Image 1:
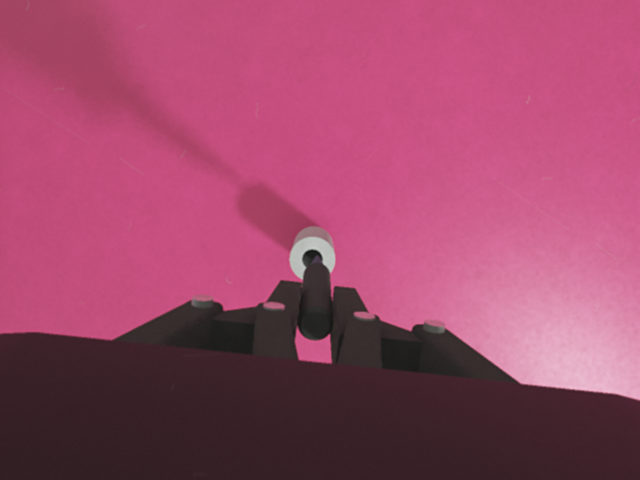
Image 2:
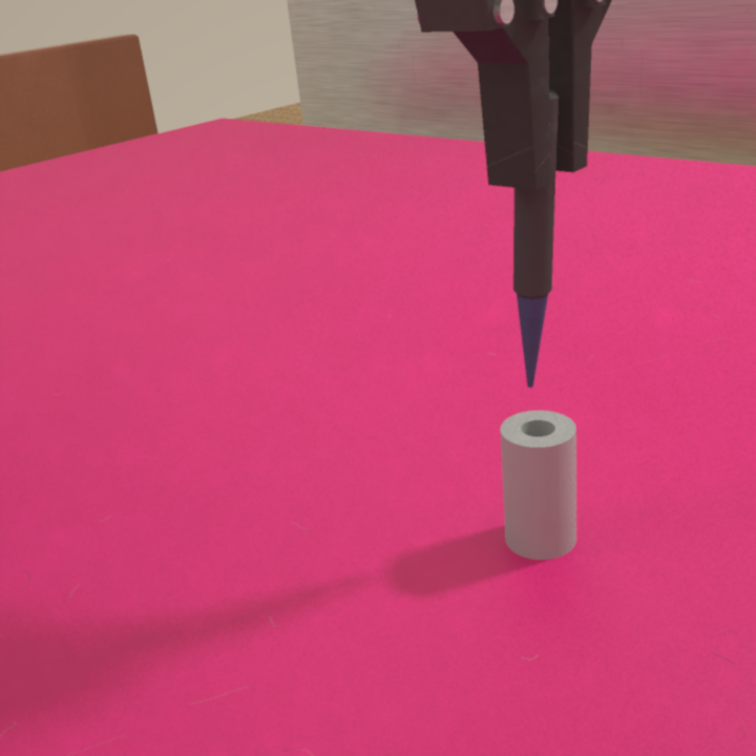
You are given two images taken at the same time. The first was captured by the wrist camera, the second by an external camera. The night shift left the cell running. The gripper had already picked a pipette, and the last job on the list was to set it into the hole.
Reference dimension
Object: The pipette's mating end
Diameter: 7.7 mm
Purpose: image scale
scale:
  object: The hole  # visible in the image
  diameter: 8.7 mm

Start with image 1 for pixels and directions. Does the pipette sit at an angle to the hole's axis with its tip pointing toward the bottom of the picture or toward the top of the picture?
Up
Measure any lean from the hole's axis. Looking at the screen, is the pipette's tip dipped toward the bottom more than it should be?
No
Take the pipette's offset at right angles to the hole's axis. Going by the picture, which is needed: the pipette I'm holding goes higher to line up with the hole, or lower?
lower
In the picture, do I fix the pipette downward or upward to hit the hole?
Fix it downward in the picture.
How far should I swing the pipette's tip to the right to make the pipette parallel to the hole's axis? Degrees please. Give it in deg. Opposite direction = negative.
0
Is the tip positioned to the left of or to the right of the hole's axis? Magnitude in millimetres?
Right, 2 mm
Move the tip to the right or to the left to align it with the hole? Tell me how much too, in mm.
Left, 2 mm
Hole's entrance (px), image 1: [312, 259]
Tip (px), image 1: [317, 257]
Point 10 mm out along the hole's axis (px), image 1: [312, 264]
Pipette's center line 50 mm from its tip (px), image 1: [316, 297]
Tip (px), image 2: [530, 386]
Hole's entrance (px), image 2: [538, 428]
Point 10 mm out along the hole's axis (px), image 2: [537, 393]
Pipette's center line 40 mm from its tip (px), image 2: [533, 234]
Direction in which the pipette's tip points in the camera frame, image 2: [0.06, 0.88, 0.46]
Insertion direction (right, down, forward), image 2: [0.10, 0.90, 0.43]
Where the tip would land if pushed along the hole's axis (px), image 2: [531, 422]
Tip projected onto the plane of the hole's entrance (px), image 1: [317, 252]
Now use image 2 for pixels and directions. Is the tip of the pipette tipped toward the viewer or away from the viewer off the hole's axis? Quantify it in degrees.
Away, 1 degree
